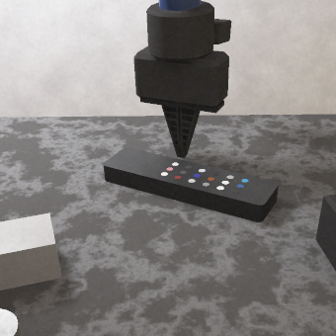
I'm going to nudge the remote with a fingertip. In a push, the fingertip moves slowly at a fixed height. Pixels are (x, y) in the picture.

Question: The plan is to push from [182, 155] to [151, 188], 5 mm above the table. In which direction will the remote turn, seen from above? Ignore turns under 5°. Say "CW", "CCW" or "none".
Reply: CCW
